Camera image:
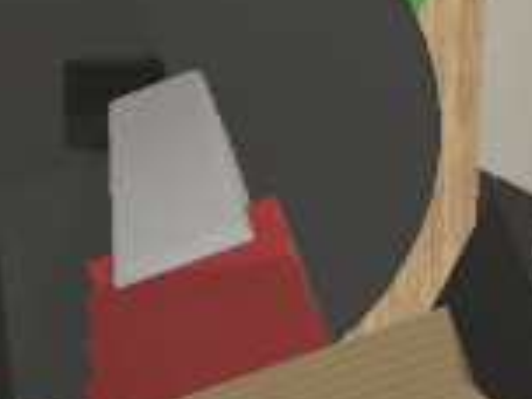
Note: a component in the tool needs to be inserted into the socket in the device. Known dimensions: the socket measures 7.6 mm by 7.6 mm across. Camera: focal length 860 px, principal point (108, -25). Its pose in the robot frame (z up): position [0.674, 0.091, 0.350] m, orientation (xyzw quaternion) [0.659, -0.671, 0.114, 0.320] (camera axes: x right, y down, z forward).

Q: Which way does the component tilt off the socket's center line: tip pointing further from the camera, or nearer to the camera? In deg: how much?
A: 1° further
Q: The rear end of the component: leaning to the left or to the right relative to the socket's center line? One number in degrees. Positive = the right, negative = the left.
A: +1
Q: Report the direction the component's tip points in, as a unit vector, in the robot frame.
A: [-0.02, -0.57, -0.82]
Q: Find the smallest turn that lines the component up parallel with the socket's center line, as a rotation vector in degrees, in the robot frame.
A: [-1, -1, 0]
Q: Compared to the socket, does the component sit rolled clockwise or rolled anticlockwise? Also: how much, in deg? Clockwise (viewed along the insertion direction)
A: 21° anticlockwise
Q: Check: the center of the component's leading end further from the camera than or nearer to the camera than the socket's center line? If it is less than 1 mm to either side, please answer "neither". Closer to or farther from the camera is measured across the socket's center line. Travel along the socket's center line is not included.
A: neither
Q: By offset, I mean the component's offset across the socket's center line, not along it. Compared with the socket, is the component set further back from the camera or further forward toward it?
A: Further back
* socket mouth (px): (113, 104)
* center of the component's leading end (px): (170, 126)
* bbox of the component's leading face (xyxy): [105, 65, 233, 184]
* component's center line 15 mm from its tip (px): (192, 244)
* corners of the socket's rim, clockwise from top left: (61, 58), (164, 56), (164, 149), (65, 151)
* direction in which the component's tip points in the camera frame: [-0.01, -0.27, 0.96]
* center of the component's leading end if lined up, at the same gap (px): (114, 121)
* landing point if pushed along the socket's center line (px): (167, 108)
